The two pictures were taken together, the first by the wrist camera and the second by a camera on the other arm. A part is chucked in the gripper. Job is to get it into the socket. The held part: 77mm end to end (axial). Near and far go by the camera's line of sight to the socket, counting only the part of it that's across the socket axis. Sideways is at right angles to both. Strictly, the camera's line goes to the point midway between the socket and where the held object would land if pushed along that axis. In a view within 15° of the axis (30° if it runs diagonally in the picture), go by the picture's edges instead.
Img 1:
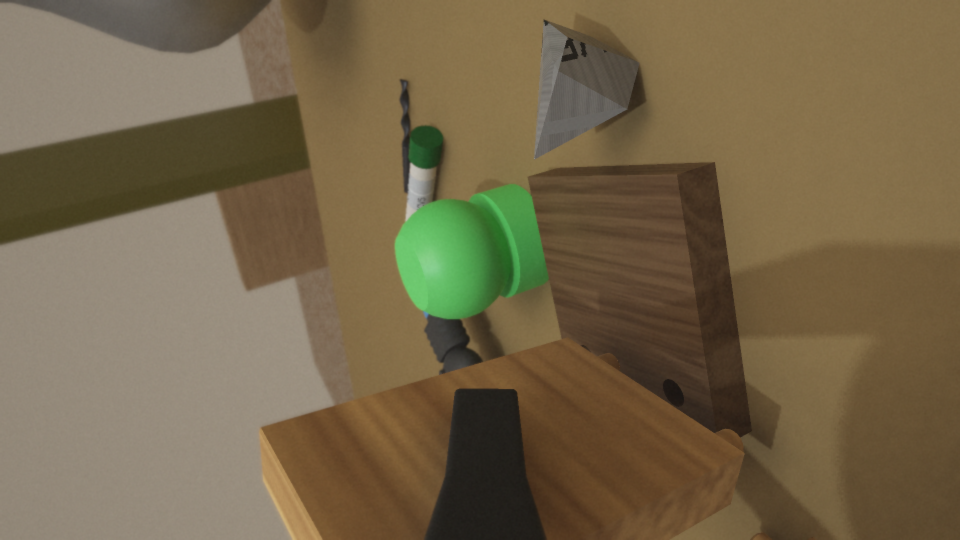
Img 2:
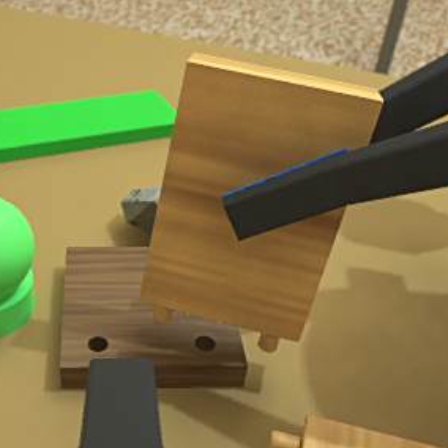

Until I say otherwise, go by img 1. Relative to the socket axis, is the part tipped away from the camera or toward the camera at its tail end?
Toward
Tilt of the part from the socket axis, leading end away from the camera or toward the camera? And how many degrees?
Away, 12°
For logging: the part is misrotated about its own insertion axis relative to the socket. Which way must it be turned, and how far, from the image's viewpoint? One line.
counterclockwise 16 degrees
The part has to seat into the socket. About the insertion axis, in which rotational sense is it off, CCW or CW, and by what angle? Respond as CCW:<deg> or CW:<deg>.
CW:16
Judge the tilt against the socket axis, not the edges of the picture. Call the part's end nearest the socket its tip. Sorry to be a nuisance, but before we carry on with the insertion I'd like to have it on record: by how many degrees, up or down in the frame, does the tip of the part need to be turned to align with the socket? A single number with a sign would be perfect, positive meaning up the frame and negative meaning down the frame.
+4°
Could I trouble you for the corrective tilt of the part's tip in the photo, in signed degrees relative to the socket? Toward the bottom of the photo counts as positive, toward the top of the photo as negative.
-4°
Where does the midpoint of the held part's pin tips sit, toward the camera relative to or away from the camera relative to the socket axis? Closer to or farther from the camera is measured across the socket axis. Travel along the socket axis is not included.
Toward
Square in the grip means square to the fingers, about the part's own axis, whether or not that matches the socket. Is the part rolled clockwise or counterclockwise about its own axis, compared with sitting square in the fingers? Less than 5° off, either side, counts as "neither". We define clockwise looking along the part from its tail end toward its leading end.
Clockwise
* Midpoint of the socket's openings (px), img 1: (625, 372)
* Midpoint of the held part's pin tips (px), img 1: (667, 399)
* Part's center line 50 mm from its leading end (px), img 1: (466, 481)
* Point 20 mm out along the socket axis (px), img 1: (555, 405)
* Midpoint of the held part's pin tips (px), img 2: (212, 334)
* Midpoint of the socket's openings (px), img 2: (151, 343)
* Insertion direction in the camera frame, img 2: [-0.02, 0.79, 0.61]
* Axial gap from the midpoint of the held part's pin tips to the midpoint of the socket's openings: 3 mm
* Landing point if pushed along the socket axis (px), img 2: (211, 342)
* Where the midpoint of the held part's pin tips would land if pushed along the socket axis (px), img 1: (679, 393)
